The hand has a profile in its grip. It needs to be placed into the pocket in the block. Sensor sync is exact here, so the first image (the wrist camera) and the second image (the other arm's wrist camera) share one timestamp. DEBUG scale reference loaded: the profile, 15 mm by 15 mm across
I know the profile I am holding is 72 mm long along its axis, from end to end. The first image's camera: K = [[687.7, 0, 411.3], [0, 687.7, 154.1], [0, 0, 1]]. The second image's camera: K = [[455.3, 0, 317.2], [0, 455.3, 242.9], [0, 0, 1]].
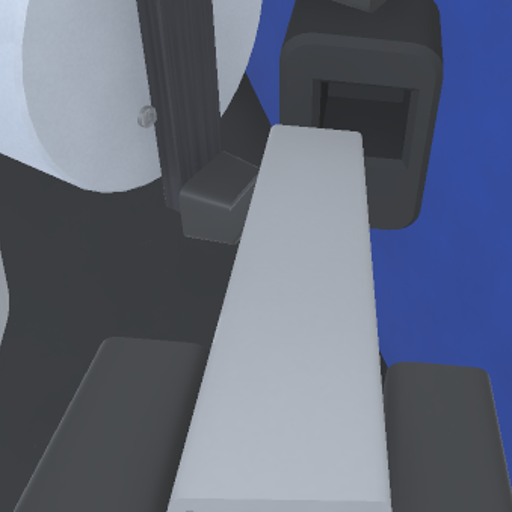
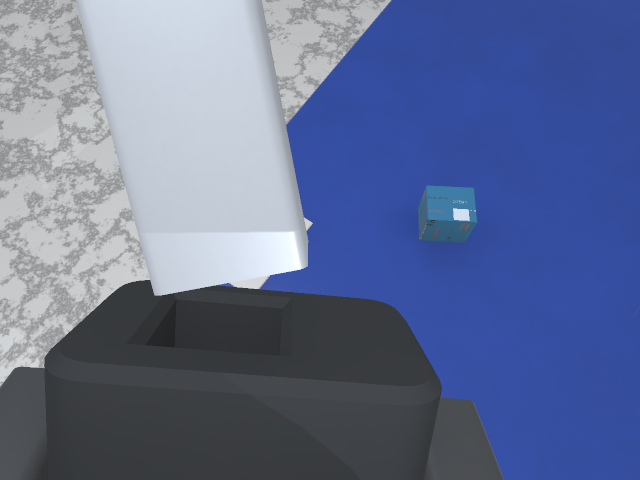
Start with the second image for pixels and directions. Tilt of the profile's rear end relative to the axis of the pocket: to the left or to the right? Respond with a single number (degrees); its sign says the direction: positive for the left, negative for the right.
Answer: 16

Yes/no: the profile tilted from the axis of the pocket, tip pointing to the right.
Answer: yes

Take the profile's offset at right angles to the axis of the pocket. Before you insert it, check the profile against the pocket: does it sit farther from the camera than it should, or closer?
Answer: Closer

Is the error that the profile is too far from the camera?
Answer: No

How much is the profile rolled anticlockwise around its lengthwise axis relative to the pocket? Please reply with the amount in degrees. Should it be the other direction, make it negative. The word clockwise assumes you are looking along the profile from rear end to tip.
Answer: -2

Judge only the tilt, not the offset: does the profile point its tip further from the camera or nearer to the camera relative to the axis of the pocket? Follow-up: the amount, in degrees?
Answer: nearer, 6°
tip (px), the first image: (313, 169)
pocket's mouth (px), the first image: (362, 126)
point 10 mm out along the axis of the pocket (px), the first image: (359, 162)
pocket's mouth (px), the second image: (222, 317)
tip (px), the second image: (240, 263)
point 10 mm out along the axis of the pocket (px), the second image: (227, 243)
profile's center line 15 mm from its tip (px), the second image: (209, 124)
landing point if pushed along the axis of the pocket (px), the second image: (234, 345)
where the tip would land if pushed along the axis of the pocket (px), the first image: (319, 134)

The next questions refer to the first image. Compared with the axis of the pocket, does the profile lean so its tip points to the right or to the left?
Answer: left

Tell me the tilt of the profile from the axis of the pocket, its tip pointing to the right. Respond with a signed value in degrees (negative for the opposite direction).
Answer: -3

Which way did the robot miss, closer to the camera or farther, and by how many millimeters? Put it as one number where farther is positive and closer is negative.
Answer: +3 mm

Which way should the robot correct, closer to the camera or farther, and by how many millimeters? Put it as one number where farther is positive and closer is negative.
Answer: -3 mm
